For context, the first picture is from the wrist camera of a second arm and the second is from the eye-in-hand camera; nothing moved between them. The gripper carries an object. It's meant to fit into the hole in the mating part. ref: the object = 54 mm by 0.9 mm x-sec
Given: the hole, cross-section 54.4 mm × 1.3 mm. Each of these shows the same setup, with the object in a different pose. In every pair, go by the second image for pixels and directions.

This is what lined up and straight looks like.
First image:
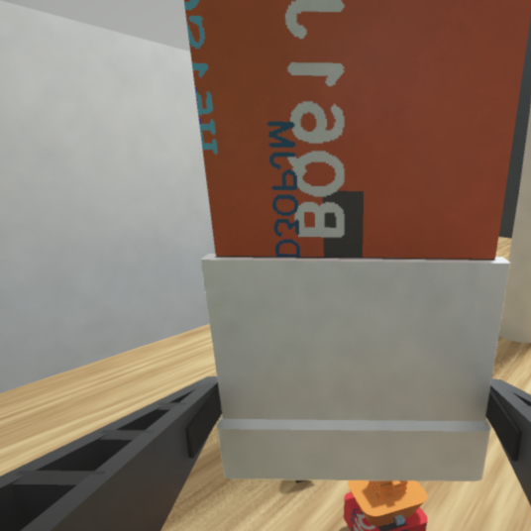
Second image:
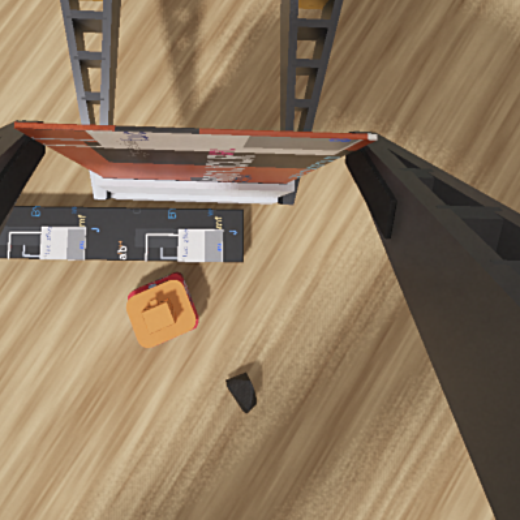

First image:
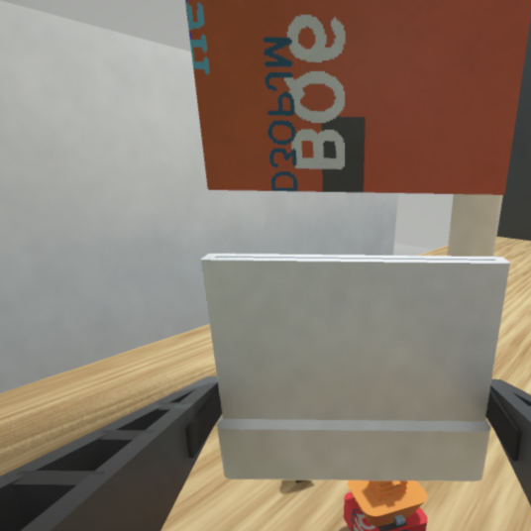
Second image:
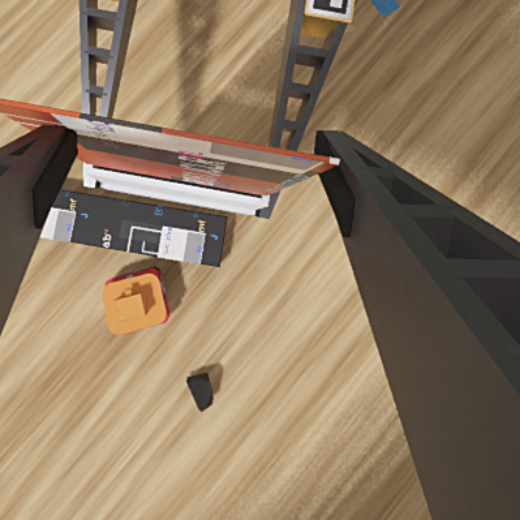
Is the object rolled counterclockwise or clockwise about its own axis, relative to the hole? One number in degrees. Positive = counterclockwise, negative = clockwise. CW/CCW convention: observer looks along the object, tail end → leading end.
0.0
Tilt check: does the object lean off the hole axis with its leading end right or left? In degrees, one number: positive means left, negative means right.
-0.3
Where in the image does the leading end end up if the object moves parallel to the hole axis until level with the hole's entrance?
(177, 181)

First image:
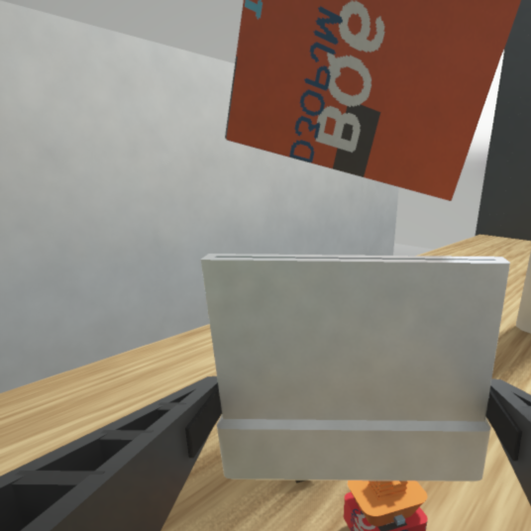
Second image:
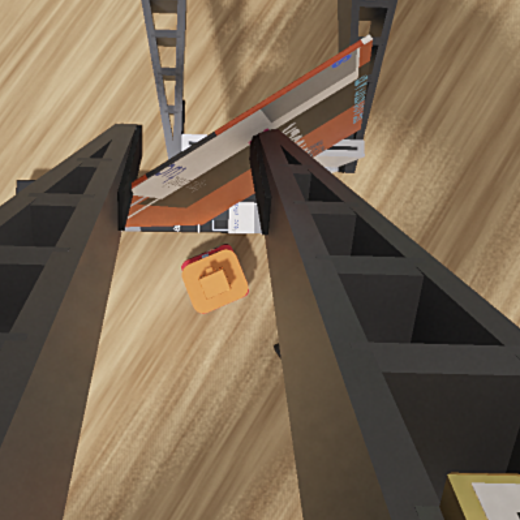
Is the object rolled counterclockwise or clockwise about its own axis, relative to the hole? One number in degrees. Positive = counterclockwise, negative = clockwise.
+31.7
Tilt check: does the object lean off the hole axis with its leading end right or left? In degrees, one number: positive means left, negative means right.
-14.8
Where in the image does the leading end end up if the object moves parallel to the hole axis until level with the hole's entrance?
(272, 179)
